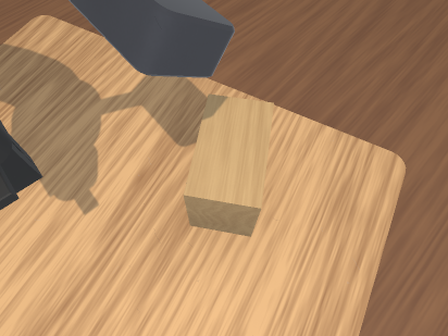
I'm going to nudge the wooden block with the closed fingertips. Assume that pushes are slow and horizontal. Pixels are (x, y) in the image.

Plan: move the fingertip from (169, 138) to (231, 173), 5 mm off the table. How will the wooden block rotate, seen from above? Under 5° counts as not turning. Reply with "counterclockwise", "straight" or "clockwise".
clockwise
